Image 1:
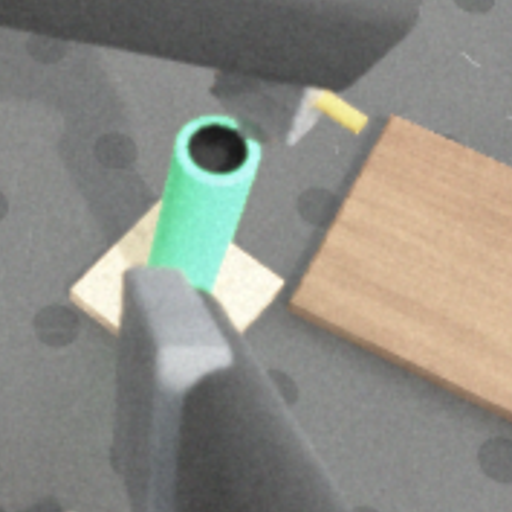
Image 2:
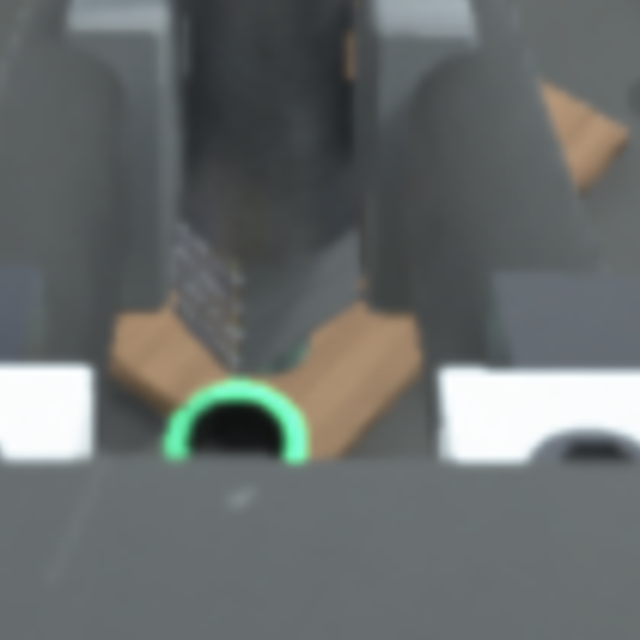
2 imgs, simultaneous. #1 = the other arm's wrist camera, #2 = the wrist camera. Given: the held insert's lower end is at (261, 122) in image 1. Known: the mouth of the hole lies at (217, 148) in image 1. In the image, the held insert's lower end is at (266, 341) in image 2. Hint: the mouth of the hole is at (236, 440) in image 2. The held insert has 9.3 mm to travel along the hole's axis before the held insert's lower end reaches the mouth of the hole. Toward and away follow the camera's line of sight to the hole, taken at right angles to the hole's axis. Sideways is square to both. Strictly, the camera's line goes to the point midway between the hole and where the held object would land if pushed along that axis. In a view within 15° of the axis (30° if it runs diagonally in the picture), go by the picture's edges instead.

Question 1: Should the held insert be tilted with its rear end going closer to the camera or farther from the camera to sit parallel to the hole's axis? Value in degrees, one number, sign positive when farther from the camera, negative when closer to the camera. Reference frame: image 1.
0
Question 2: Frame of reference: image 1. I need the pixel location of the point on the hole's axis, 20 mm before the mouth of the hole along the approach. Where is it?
(242, 63)
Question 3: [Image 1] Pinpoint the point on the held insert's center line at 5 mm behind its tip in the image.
(268, 101)
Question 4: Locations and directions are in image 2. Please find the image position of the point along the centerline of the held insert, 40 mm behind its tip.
(270, 22)
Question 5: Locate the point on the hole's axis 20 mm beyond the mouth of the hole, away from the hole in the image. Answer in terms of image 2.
(235, 307)
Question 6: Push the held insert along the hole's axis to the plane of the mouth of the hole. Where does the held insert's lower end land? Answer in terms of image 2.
(265, 401)
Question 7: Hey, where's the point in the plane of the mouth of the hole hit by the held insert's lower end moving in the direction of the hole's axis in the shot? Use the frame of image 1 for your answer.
(248, 159)
